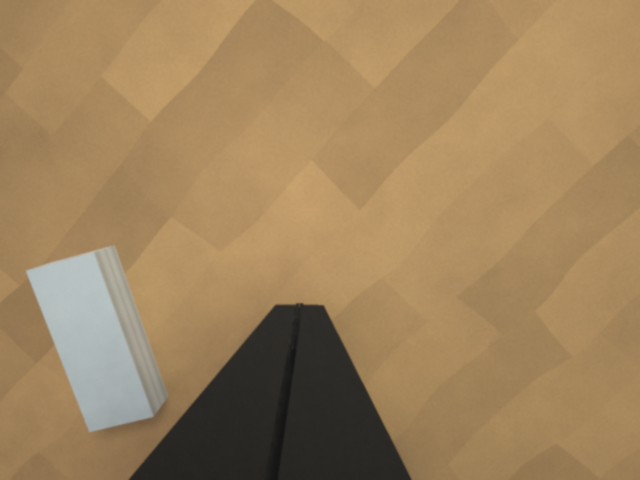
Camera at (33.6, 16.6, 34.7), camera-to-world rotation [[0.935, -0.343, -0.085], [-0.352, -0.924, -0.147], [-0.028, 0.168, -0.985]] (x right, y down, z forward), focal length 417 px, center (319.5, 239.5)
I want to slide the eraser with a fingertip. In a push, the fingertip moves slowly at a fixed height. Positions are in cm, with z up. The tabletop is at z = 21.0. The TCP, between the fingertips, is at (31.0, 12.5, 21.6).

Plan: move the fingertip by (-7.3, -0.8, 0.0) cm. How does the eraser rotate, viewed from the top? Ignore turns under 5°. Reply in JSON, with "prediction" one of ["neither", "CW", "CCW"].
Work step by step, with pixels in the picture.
The push goes from (300, 316) to (112, 405).
In the picture, it goes mostly left.
The center of mass is at (101, 338).
The push's line passes below the center of mass.
Pushing left, below the center of mass, turns it clockwise.
Answer: {"prediction": "CW"}

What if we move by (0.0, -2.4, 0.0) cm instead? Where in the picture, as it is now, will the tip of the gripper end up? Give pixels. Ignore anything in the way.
(325, 379)

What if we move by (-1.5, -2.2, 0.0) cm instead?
(283, 389)

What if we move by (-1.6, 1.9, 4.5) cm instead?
(186, 330)

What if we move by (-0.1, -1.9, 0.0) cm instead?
(318, 369)
